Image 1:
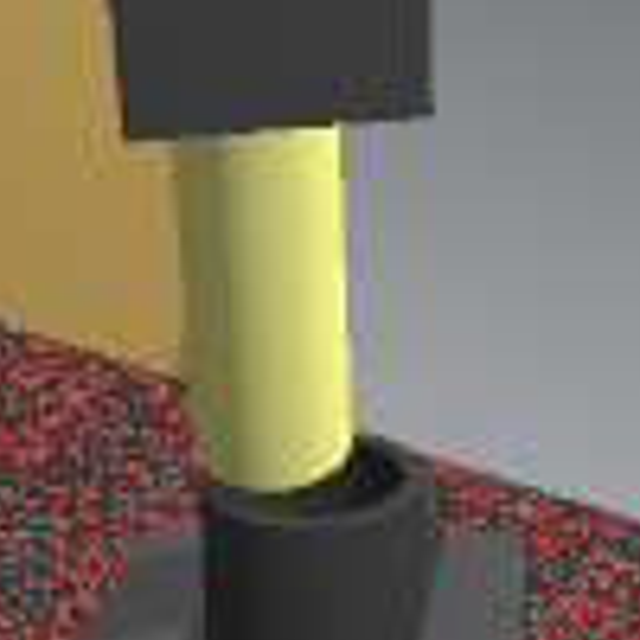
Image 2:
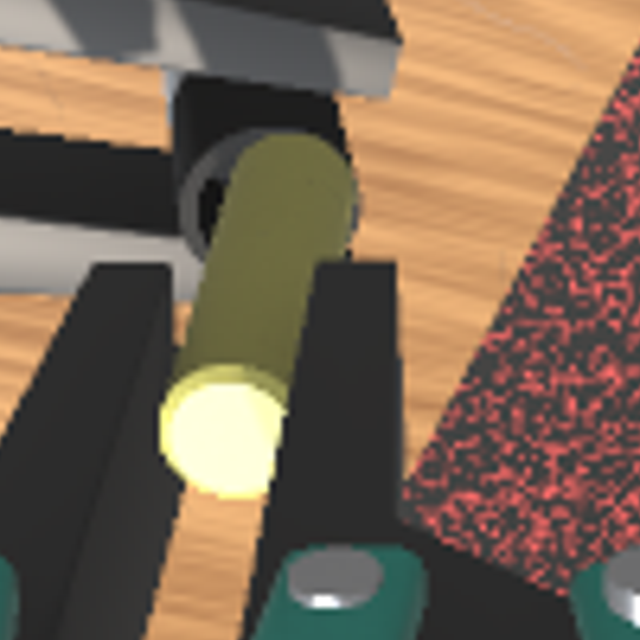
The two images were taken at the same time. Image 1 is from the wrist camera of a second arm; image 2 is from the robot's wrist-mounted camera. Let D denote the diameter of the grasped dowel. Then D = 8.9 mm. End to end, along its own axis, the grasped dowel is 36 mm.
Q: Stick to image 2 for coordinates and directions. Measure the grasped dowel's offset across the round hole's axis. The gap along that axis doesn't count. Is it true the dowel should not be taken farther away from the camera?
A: No
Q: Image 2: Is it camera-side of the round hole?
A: Yes.
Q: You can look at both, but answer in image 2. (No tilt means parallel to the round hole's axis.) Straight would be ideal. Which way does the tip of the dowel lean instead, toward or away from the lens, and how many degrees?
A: Away from the lens, 3°
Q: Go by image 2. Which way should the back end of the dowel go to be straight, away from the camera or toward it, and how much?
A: Away from the camera, 3 degrees.
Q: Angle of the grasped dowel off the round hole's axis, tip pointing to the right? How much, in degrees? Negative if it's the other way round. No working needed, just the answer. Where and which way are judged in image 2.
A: 11
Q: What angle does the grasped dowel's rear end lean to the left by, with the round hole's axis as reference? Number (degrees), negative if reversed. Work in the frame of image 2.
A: 11
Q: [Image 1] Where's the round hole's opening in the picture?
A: (313, 476)
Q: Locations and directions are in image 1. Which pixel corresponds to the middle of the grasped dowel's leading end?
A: (273, 453)
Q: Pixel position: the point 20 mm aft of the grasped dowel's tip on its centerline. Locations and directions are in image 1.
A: (255, 154)
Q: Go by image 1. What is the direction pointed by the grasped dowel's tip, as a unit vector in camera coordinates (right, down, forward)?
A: [-0.03, 0.82, 0.57]
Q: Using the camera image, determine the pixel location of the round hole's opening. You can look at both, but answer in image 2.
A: (270, 209)
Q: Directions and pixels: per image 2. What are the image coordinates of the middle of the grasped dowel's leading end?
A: (293, 186)
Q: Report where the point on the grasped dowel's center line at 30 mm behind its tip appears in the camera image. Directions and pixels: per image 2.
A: (244, 388)
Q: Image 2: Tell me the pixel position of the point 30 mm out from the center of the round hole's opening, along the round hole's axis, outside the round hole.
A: (311, 424)
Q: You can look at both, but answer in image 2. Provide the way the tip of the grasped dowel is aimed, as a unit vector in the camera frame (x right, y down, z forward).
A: [0.03, -0.37, 0.93]
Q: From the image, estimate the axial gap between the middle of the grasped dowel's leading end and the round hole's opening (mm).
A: 1 mm
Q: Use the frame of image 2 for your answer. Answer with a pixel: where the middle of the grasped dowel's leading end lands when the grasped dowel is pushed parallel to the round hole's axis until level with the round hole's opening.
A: (292, 181)
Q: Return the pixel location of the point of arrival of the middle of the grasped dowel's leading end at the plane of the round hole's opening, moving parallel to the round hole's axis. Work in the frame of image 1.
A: (274, 466)
